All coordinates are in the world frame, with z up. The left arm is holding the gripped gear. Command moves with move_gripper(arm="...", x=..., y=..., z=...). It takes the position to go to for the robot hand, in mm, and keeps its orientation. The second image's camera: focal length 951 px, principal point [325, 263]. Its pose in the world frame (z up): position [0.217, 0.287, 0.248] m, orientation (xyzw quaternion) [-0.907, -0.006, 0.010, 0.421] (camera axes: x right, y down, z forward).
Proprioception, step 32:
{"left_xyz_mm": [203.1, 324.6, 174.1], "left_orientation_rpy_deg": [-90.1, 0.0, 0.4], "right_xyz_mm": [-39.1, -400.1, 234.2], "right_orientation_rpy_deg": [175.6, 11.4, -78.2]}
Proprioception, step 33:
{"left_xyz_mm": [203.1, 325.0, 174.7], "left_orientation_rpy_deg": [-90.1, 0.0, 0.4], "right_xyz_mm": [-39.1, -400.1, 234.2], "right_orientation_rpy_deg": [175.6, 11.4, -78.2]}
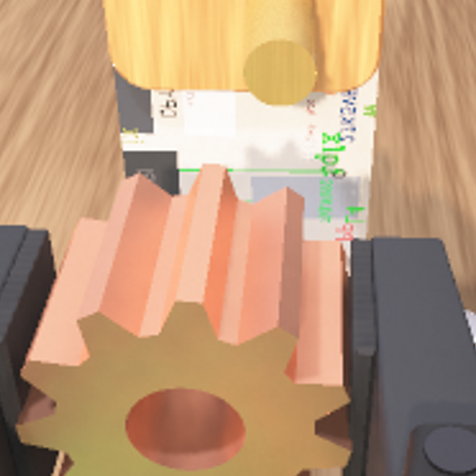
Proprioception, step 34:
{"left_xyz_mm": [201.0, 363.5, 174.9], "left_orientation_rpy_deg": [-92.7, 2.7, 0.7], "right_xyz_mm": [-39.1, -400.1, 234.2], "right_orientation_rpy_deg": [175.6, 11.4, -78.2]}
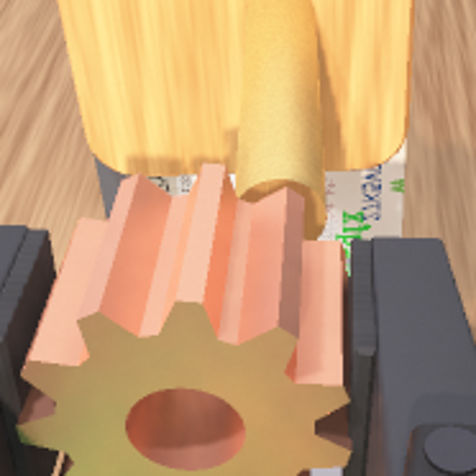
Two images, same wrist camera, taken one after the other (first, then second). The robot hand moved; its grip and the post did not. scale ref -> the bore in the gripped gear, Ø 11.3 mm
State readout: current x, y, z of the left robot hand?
[201.0, 363.5, 174.9]

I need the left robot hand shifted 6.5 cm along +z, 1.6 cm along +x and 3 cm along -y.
move_gripper(arm="left", x=217.0, y=333.5, z=239.9)
